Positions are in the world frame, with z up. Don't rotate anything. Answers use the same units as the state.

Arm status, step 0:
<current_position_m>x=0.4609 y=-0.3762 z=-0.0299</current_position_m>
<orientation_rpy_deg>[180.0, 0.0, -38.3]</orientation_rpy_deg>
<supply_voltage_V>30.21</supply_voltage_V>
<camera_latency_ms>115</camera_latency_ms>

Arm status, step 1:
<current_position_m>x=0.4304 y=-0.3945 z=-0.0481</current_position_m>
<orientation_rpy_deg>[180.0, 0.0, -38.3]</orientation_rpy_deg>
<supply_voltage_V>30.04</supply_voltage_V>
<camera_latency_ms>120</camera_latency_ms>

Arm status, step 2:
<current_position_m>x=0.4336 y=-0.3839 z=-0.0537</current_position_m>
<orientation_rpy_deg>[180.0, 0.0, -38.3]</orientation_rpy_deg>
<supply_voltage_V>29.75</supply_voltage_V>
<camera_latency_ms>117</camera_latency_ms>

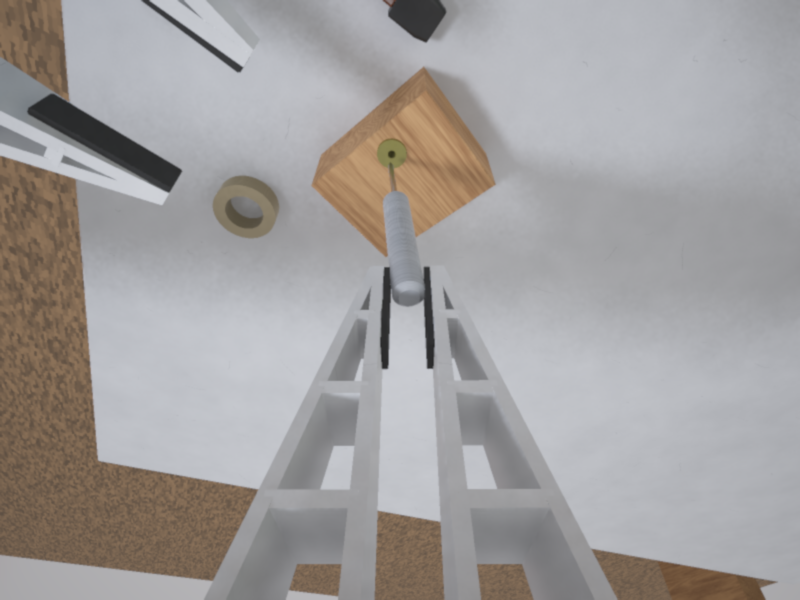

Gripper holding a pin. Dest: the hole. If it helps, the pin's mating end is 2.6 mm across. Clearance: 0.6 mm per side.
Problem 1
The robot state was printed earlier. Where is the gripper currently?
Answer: x=0.4336 y=-0.3839 z=-0.0537

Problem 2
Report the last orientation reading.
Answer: [180.0, 0.0, -38.3]

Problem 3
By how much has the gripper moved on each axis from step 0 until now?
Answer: x=-0.0273 y=-0.0077 z=-0.0238

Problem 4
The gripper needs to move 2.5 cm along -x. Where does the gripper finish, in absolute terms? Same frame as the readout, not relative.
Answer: x=0.4086 y=-0.3839 z=-0.0537
